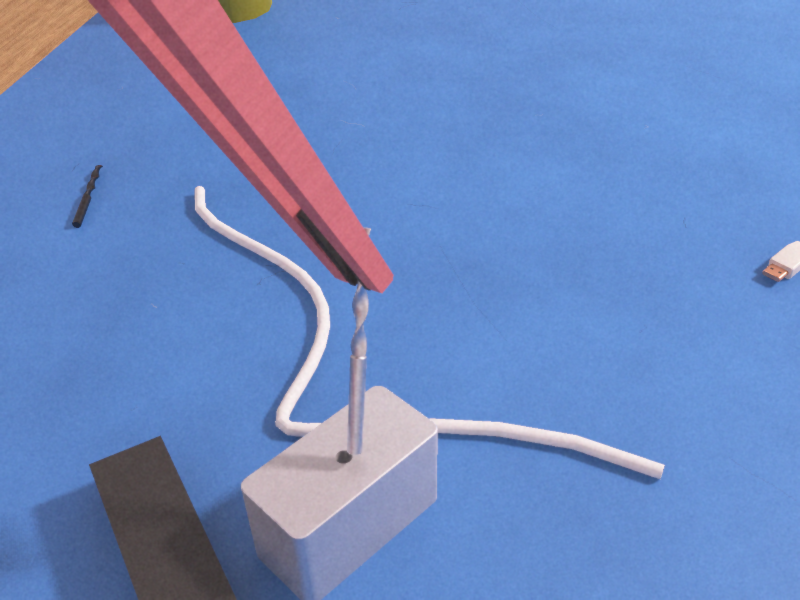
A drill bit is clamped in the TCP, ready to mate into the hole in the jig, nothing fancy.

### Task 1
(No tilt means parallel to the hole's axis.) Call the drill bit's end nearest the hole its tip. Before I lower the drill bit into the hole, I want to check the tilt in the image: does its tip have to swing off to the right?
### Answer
Yes

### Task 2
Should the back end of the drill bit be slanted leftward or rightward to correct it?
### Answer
It should be slanted leftward.

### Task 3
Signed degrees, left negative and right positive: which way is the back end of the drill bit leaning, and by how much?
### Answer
+7.2°

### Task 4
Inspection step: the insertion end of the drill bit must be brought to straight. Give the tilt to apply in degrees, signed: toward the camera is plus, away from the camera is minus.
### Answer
-26.4°

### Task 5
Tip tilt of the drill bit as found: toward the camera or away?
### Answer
As found, the tip is tilted 26.4° toward the camera.

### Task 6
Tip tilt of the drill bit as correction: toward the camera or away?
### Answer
As correction, the tip should be tilted 26.4° away from the camera.

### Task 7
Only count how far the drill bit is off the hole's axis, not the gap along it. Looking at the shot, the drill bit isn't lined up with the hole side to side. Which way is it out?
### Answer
Right

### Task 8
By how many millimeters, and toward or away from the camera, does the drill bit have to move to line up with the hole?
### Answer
2 mm away from the camera.
